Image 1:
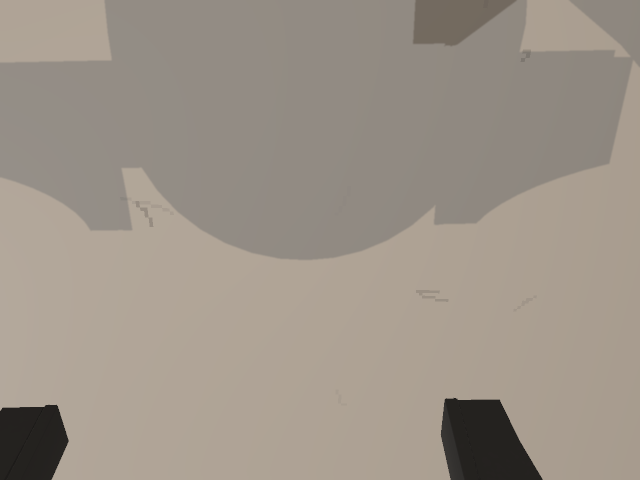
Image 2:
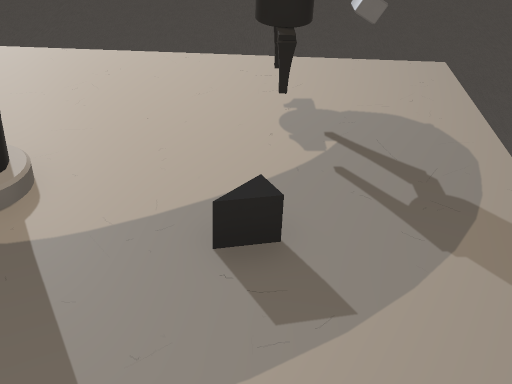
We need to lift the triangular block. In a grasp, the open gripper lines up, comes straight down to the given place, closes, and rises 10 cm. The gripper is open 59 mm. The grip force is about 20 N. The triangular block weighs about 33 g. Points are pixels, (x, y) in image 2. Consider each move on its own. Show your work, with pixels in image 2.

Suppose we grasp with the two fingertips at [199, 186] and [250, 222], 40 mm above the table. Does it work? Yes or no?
Way in: clear.
The fingers overlap it by 4 mm from their tips.
Width at the pads: 8 mm
Once gripped, the pads press on it about 20° from head-on.
Weight: about 33 g
Center of mass: [252, 213], 25 mm horizontally from the middle of where it's gripped
The pads can hold that.
Answer: Yes

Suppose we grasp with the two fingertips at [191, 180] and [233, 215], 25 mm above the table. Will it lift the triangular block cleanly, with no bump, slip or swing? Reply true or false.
Way in: a finger hits the triangular block at [238, 194].
Answer: false

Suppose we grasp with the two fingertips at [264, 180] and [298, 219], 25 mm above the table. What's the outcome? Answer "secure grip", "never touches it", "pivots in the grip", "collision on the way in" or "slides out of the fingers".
Way in: clear.
Between the pads: nothing. They close 5 mm to the side of it.
Answer: never touches it
